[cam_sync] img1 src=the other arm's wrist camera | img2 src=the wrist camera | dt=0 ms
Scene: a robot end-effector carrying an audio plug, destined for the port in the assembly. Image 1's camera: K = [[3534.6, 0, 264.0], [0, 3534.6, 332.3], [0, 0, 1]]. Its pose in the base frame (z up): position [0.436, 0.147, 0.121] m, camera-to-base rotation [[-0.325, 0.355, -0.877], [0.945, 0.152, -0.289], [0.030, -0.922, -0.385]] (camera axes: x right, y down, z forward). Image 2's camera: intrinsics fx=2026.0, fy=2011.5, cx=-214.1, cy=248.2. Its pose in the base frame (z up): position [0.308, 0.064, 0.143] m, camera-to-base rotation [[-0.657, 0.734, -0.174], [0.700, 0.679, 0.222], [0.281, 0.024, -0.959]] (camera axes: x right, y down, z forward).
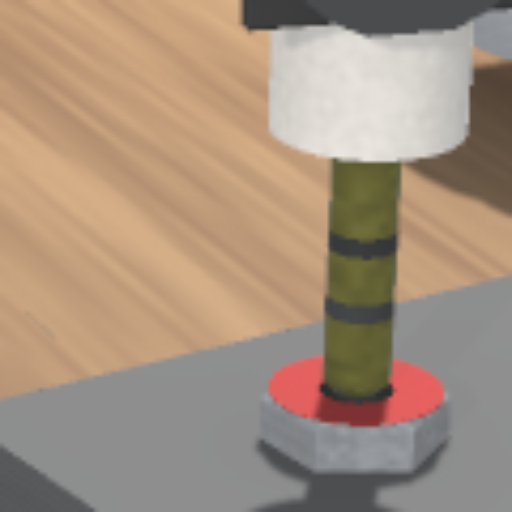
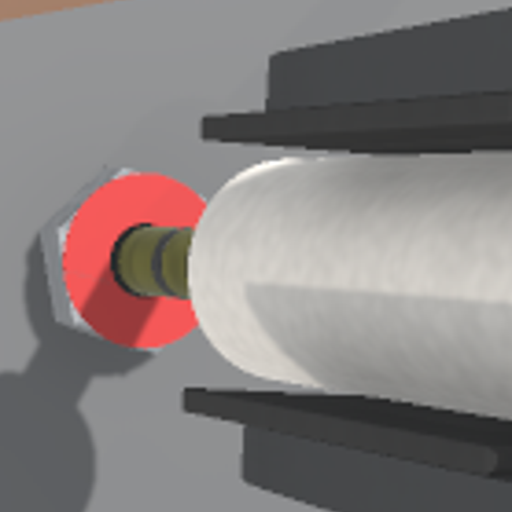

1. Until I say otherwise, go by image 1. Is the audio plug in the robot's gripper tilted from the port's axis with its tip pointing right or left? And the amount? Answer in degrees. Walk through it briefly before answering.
Tip at [356, 387]
10 mm back along its center line: [364, 203]
If it were straight, that would be at [364, 203]
The difference has a component of 0.0 px left
At about 20.08 px/mm, that's 0.0 / 20.08 = 0.0 mm
Its rear end leans asin(0.0 / 10) = 0° that way
=> 0°
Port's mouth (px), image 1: [356, 389]
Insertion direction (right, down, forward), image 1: [-0.03, 0.92, 0.39]
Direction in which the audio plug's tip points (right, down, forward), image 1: [-0.03, 0.92, 0.39]
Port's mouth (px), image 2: [144, 260]
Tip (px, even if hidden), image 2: [145, 260]
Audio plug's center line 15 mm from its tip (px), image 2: [300, 270]
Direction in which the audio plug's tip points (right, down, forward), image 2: [-0.28, -0.02, 0.96]
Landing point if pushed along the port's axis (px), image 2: [144, 260]
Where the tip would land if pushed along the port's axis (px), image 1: [356, 389]
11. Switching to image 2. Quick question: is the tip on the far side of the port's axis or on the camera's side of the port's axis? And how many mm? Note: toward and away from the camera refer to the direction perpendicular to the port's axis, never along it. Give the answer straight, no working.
0.0 mm
